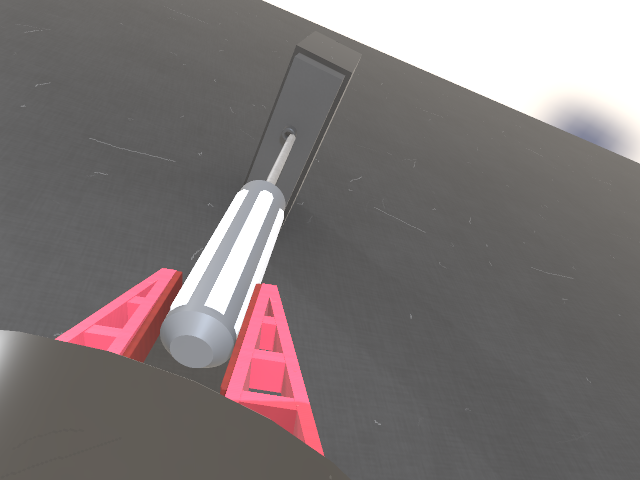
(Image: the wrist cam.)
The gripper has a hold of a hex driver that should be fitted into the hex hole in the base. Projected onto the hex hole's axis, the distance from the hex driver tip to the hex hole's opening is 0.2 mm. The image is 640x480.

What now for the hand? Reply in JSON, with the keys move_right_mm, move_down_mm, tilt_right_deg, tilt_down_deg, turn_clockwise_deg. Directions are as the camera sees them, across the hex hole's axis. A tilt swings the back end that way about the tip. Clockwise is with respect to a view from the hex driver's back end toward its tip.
{"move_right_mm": -1.6, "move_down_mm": -0.7, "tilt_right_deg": -4, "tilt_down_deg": 0, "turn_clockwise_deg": 16}

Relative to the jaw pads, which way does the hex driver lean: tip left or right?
Right
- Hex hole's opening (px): [288, 135]
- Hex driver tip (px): [291, 137]
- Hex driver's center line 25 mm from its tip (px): [281, 160]
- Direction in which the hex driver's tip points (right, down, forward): [0.10, -0.51, 0.86]
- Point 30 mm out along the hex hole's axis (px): [268, 162]
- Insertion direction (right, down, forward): [0.17, -0.50, 0.85]
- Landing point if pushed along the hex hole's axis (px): [292, 137]
